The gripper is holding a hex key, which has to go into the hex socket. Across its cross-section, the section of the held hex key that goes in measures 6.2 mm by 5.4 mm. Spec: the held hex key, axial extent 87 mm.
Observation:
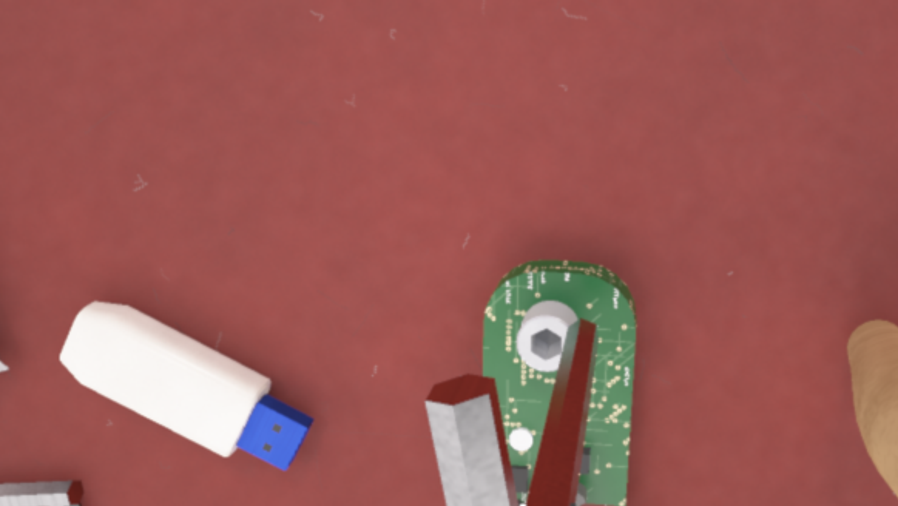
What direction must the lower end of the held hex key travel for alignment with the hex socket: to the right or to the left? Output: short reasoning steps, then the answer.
Tip at (583, 332), hex socket at (546, 344)
Gap along the axis ≈ 4.3 mm
Pushed straight in, it lands at (585, 323)
Its miss has a component of 33.1 px to the right
Scale that way ≈ 5.26 px/mm
Offset = 33.1 / 5.26 = 6.3 mm
Answer: left
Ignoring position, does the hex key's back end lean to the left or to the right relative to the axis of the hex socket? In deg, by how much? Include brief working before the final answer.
Tip at (583, 332)
50 mm back along its center line: (555, 479)
If it were straight, that would be at (555, 479)
The difference has a component of 0.0 px to the right
At about 7.72 px/mm, that's 0.0 / 7.72 = 0.0 mm
Its back end leans asin(0.0 / 50) = 0° that way
Answer: 0°
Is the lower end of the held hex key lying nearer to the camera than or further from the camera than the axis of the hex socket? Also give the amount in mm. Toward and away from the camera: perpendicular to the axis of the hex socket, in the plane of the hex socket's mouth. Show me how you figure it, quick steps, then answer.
Tip at (583, 332), hex socket at (546, 344)
Gap along the axis ≈ 4.3 mm
Pushed straight in, it lands at (585, 323)
Its miss has a component of 29.1 px nearer to the camera
Scale that way ≈ 4.89 px/mm
Offset = 29.1 / 4.89 = 6.0 mm
Answer: nearer, 6.0 mm
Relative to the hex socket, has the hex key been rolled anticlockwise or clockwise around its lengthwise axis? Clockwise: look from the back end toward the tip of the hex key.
anticlockwise
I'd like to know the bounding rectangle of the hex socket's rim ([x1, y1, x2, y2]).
[530, 328, 561, 360]
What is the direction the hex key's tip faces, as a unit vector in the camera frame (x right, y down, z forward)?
[0.06, -0.25, 0.97]
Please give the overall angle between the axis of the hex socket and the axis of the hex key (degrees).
0°
